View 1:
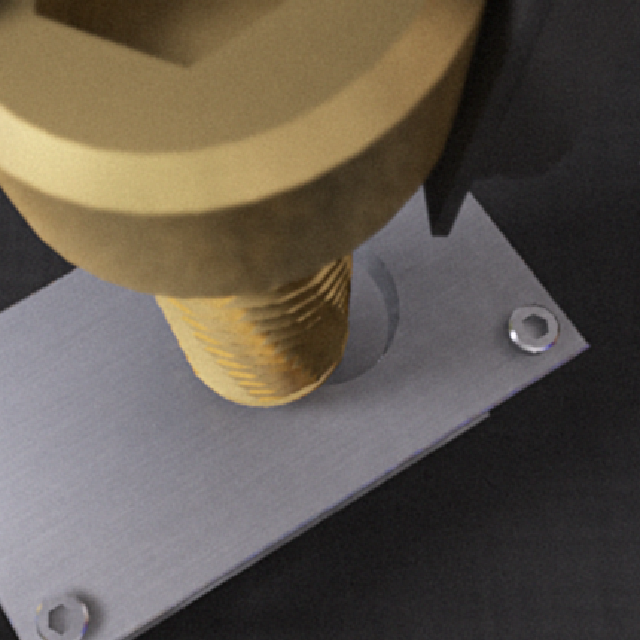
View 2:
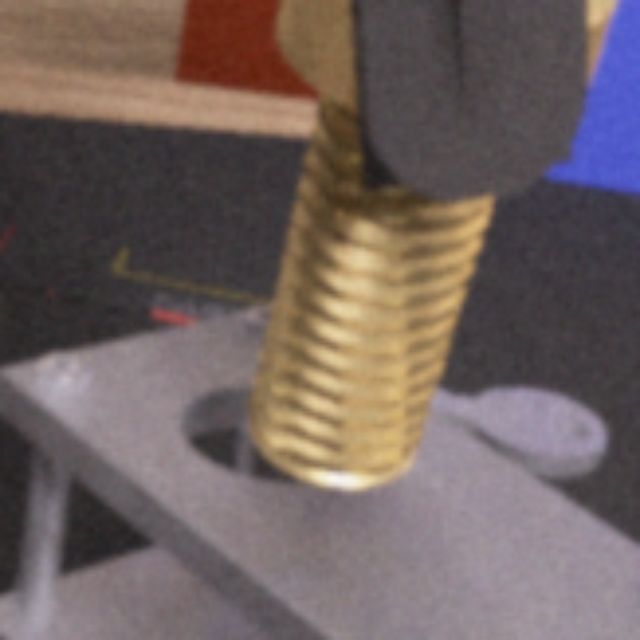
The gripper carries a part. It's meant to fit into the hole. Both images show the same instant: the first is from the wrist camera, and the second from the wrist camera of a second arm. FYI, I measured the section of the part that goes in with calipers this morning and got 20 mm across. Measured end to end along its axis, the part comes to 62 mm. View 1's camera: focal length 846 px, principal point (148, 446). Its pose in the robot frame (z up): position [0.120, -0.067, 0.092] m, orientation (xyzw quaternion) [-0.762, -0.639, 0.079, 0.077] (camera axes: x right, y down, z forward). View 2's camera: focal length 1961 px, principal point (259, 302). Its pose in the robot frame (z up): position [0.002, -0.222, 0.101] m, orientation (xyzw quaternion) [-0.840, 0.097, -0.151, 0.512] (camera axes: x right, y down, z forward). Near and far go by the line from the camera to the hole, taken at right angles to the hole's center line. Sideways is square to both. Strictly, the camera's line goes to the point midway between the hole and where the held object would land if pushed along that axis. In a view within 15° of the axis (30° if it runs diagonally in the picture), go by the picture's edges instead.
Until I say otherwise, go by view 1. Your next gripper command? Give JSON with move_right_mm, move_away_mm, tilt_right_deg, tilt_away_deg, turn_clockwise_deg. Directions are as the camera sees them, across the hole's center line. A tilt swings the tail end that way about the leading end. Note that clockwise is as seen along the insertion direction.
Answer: {"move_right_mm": 4.5, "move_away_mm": 7.2, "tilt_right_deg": 9, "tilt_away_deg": 4, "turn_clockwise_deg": 0}
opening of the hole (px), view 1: (314, 305)
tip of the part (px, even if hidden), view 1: (264, 331)
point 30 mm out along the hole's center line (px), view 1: (368, 181)
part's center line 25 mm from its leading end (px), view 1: (246, 238)
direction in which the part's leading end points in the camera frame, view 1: [0.20, 0.21, 0.96]
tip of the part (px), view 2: (331, 433)
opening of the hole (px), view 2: (271, 433)
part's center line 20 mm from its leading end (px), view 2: (369, 290)
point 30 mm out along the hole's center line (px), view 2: (314, 196)
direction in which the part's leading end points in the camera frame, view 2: [-0.18, 0.79, 0.58]
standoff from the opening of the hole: 4.4 mm
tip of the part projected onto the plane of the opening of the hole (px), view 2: (324, 467)
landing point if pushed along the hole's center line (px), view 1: (260, 343)

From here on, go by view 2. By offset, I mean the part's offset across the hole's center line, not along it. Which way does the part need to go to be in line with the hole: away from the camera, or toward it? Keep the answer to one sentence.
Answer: It needs to go away from the camera.
